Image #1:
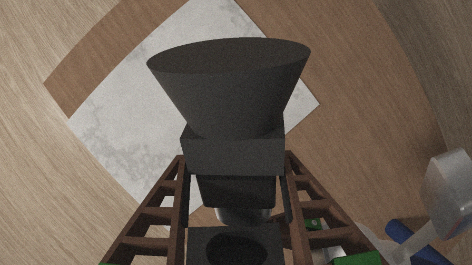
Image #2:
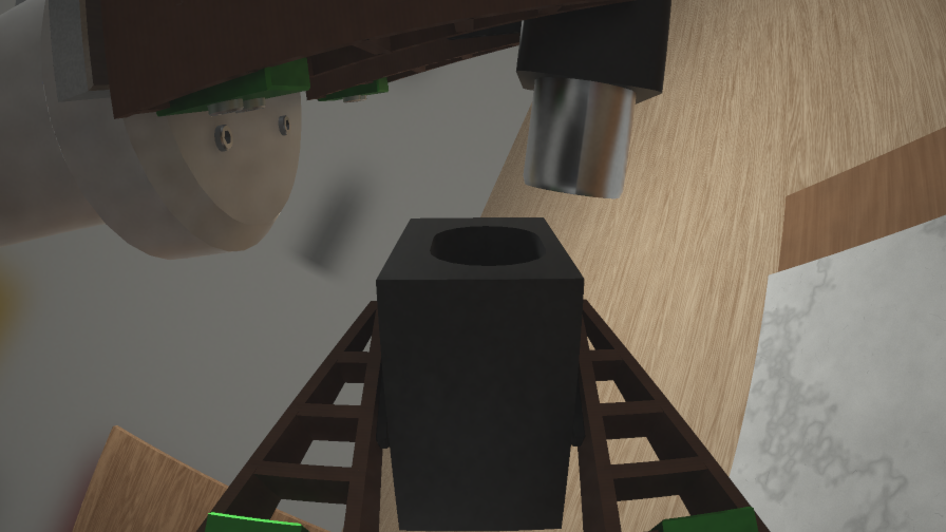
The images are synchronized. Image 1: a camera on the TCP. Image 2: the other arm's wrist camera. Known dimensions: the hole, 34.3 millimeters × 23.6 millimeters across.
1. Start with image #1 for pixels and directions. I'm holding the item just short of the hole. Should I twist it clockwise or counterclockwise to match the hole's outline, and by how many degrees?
Counterclockwise, 8 degrees.

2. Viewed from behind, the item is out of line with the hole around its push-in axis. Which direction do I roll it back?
Counterclockwise

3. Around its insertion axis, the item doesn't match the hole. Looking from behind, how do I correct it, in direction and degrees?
Counter-clockwise by 8°

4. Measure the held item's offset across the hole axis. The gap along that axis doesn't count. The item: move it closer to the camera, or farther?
Closer

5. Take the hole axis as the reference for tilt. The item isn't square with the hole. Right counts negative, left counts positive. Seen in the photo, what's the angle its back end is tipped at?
2°

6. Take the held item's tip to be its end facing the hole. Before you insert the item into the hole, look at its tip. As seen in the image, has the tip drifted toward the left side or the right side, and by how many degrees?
The right side, 2 degrees

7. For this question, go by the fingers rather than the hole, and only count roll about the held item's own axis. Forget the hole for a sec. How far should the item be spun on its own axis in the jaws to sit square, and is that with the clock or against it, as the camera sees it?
9 degrees against the clock

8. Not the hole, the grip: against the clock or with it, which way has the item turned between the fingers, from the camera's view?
with

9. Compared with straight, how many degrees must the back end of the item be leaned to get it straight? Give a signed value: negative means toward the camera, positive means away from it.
-7°

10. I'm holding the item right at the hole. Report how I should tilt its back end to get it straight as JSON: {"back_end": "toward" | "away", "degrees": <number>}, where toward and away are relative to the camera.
{"back_end": "toward", "degrees": 7}

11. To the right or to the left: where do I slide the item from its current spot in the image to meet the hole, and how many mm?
To the left, 5.1 mm
